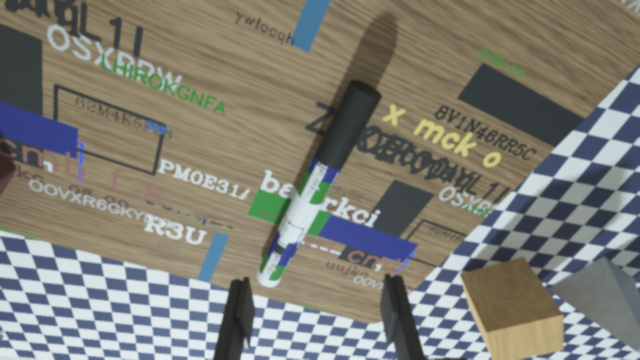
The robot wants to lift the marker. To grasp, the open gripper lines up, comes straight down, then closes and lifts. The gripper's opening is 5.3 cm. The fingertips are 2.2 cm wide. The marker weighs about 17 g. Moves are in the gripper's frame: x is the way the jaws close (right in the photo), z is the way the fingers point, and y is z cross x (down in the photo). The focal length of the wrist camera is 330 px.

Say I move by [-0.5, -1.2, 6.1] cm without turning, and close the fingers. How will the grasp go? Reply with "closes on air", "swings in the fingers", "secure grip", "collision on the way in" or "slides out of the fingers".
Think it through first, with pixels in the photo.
Open fingertips: [257, 182] and [355, 180]
Their height above the table: 0.7 cm
Way in: clear.
The fingers overlap it by 0.9 cm from their tips.
Width at the pads: 2.3 cm
Once gripped, the pads press on it head-on.
Weight: about 17 g
Center of mass: [307, 200], 1.4 cm horizontally from the middle of where it's gripped
The pads can hold that.
Answer: secure grip
